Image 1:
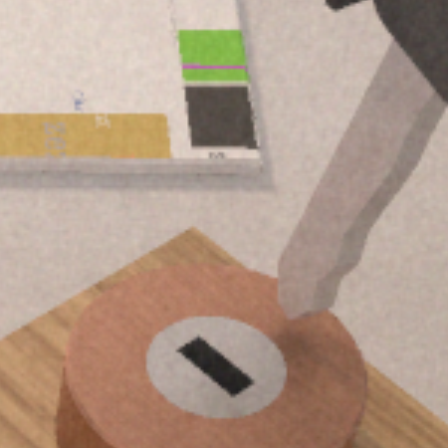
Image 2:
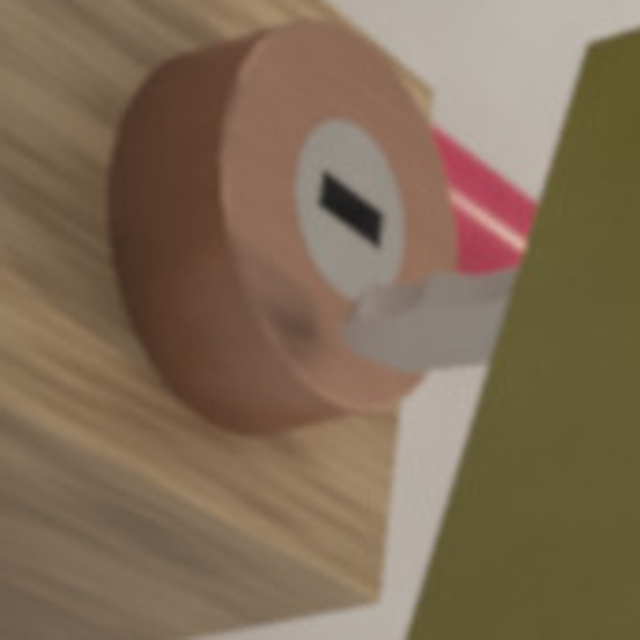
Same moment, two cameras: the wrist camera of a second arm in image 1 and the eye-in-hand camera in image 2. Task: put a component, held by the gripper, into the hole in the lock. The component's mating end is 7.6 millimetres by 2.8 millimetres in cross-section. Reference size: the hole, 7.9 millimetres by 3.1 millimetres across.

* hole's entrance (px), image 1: (215, 366)
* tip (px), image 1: (295, 310)
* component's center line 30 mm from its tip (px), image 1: (428, 65)
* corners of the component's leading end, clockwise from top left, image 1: (278, 303), (302, 300), (313, 316), (289, 320)
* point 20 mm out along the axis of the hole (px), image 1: (252, 214)
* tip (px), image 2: (353, 327)
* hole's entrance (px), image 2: (351, 209)
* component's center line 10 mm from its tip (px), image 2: (461, 314)
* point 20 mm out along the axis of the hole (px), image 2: (585, 148)
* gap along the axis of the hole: 2 mm
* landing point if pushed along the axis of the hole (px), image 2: (332, 333)
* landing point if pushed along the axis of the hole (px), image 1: (292, 323)

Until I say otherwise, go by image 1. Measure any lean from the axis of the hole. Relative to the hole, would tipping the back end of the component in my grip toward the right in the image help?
No

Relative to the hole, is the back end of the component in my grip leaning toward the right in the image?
Yes

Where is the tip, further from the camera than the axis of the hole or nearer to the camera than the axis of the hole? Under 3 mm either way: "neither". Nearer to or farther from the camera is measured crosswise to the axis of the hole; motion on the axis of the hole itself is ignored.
further

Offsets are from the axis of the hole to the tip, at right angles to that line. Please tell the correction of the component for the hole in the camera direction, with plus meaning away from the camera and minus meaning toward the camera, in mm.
-8 mm

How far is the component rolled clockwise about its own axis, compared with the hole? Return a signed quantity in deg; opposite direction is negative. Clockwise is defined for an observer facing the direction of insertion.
17

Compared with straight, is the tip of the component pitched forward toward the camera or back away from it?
The tip is pitched forward toward the camera.

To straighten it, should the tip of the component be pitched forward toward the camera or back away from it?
The tip should be pitched back away from the camera.

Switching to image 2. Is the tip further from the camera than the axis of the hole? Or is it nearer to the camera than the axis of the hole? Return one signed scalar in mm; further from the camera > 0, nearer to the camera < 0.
-6
